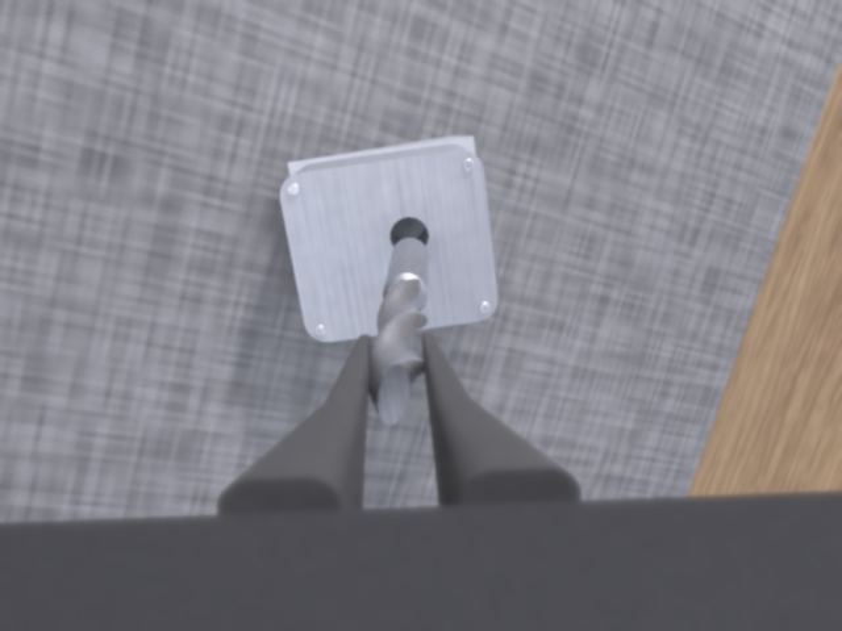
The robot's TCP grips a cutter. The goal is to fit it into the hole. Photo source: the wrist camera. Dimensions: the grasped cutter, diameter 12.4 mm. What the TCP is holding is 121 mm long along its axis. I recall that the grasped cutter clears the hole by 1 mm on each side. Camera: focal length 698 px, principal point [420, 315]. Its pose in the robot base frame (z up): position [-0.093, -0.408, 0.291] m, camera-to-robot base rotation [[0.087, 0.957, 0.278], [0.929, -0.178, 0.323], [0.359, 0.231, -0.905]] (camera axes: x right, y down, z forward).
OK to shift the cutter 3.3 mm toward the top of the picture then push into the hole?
No. Swing the cutter's tail end 2° to the right, pivoting on its leading end. Then make that move, and slide it straight in.
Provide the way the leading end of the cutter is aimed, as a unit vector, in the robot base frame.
[-0.02, 0.37, -0.93]
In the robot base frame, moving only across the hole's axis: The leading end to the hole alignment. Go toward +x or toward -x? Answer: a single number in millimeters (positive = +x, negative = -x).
-3.3
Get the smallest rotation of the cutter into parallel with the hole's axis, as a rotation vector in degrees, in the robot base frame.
[-2, 0, 0]
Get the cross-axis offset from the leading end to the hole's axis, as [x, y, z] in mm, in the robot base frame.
[-3.3, 0.2, 0.1]
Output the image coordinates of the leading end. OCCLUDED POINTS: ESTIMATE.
[410, 254]
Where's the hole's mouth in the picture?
[409, 236]
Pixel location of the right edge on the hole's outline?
[428, 236]
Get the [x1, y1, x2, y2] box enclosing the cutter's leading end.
[395, 240, 424, 268]
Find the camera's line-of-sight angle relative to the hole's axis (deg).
11°
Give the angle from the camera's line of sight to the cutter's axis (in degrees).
12°
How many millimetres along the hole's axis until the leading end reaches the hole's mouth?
Can't tell exactly when looking along the axis: roughly 0 to 27 mm. A side view would help.
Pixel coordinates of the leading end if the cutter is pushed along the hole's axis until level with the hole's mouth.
[409, 245]
